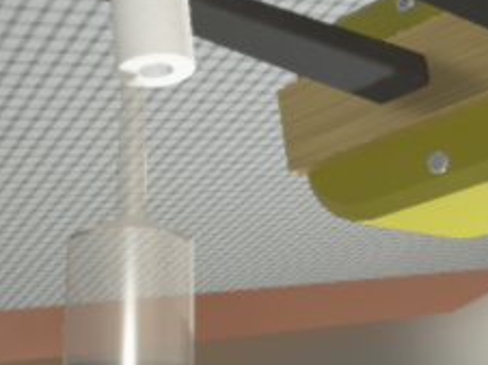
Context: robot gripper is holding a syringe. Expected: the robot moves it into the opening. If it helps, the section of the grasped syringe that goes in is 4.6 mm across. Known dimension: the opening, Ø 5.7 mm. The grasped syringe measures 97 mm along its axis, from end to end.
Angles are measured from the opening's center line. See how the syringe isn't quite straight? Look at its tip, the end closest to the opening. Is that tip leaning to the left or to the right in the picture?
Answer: Right
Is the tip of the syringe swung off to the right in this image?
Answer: Yes.
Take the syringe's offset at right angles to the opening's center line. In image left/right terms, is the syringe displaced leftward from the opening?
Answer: Yes
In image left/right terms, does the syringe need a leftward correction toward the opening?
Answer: No
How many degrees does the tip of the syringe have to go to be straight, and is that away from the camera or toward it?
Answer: 4°, away from the camera
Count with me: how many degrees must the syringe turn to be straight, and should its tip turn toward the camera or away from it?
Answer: 4 degrees, away from the camera.
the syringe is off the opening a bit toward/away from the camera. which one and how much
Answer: away, 2 mm
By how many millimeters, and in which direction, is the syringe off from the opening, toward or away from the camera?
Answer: 2 mm away from the camera
